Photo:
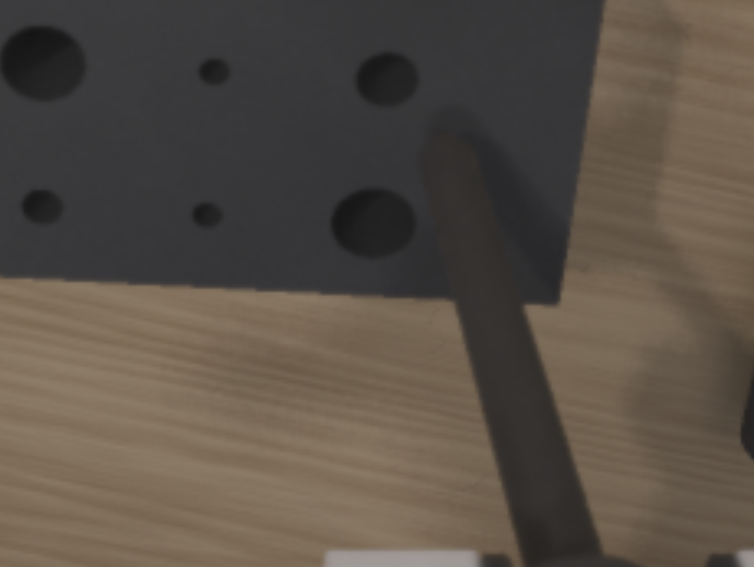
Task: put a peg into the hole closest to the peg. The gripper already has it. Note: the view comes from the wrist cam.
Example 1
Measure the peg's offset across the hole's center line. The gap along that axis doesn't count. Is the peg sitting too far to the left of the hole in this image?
No
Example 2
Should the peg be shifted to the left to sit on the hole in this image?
Yes
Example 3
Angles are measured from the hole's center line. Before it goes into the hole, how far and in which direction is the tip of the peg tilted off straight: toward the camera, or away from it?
5° toward the camera
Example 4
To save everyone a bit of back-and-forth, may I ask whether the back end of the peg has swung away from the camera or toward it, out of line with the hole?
Away
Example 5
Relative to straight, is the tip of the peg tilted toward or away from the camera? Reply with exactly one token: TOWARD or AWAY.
TOWARD
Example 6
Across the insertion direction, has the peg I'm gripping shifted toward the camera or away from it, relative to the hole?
It has shifted away from the camera.
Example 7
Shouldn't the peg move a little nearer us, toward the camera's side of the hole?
Yes
